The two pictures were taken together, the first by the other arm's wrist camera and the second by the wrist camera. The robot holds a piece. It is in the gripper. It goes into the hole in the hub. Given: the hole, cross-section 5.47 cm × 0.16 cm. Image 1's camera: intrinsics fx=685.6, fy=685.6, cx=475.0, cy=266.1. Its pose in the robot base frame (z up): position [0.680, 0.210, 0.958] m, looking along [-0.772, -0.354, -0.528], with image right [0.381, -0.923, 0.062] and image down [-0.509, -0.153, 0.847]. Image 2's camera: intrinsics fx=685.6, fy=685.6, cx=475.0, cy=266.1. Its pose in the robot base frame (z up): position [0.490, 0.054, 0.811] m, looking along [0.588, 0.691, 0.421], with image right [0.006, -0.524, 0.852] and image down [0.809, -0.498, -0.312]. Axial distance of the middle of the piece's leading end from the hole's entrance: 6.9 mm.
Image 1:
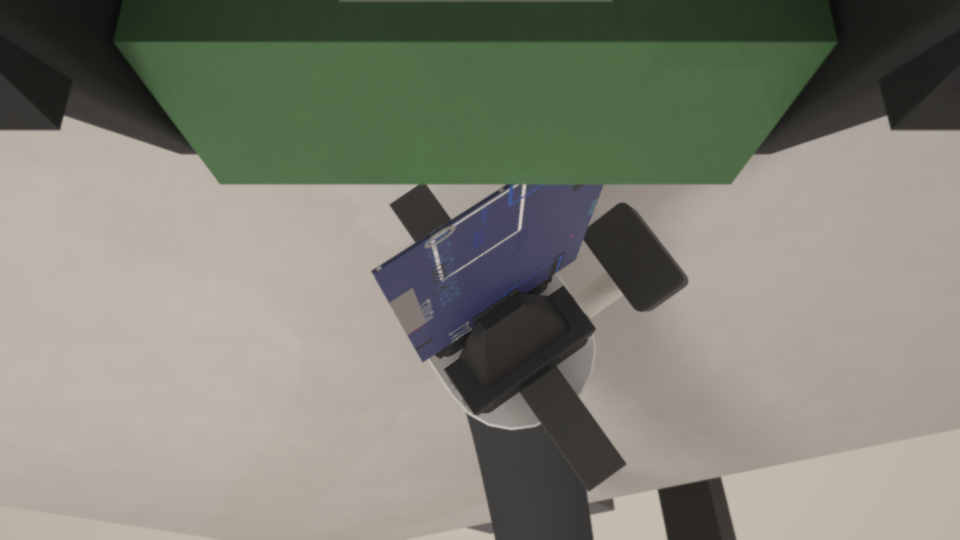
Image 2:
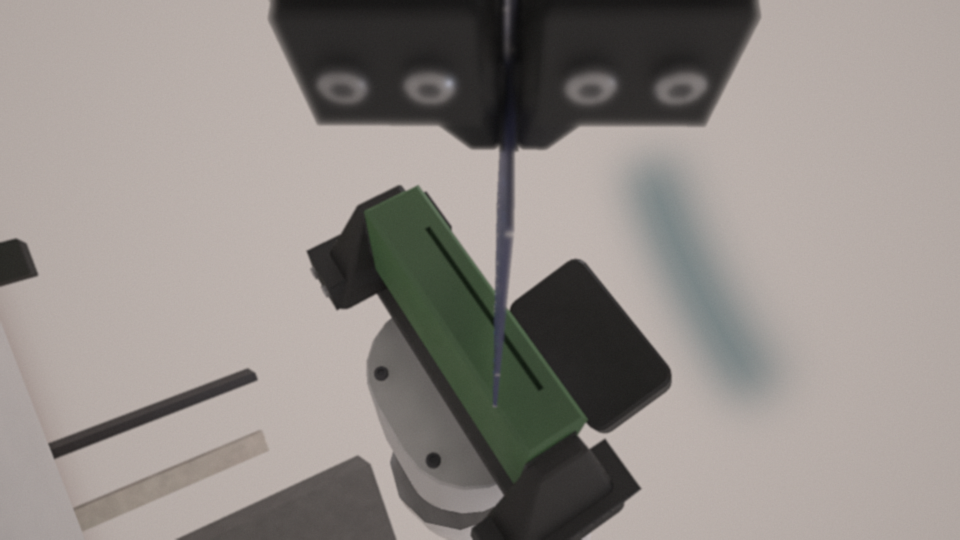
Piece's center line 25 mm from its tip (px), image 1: [503, 237]
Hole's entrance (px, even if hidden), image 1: [483, 157]

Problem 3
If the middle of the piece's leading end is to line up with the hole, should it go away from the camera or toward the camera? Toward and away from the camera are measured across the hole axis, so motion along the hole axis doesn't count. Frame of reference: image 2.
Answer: Away
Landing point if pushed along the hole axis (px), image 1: [507, 167]
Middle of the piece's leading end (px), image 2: [496, 300]
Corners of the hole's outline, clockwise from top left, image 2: [425, 230], [431, 227], [542, 385], [536, 389]
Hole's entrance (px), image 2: [480, 303]
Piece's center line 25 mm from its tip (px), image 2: [499, 255]
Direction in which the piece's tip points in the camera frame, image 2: [0.00, 0.43, 0.90]

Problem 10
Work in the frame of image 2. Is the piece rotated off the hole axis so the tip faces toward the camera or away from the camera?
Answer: Away

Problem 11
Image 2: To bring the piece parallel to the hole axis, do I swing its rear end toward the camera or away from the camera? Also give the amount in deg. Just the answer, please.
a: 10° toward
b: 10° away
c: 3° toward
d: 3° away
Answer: d
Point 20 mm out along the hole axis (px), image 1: [482, 210]
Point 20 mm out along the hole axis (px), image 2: [484, 267]

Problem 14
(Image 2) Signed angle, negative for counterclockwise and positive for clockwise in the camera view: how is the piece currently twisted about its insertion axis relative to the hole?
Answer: 34°
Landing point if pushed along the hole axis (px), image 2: [495, 311]
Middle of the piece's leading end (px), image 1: [505, 187]
